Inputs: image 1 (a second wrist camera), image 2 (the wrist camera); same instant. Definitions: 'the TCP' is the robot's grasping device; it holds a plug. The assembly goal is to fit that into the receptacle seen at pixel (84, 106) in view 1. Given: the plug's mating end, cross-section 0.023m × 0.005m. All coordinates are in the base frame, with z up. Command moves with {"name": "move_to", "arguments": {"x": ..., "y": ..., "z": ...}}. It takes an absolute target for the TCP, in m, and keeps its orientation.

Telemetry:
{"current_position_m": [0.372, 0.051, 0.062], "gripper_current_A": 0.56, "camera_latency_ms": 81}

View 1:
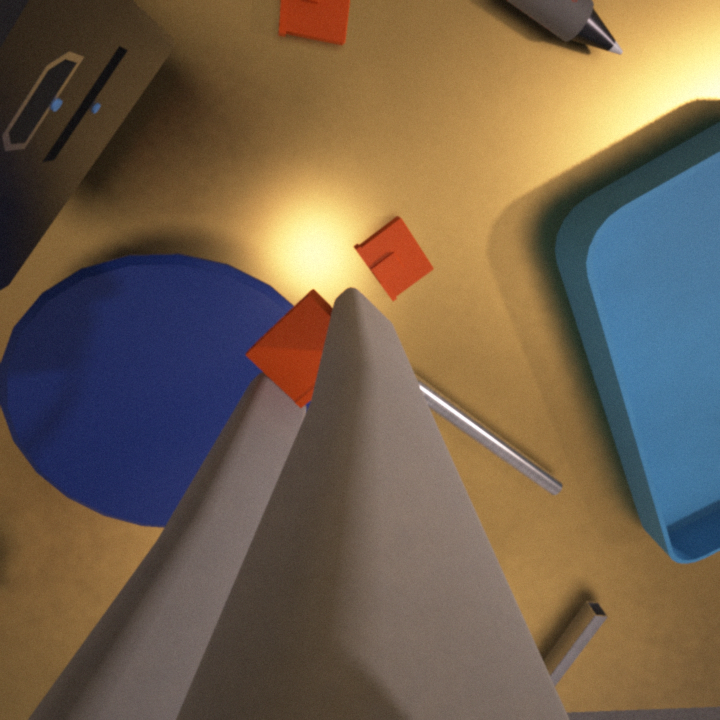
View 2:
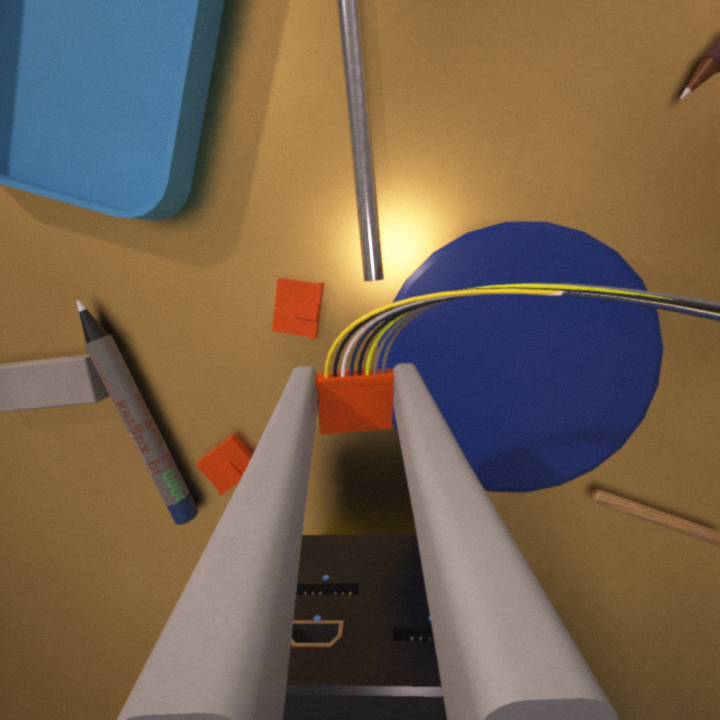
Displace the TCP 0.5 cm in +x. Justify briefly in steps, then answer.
Now at [0.372, 0.051, 0.062]
Move by [0.005, 0.000, 0.000]
x: 0.372 + 0.005 = 0.377
y: 0.051 + 0.000 = 0.051
z: 0.062 + 0.000 = 0.062
So: {"name": "move_to", "arguments": {"x": 0.377, "y": 0.051, "z": 0.062}}
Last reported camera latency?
81 ms
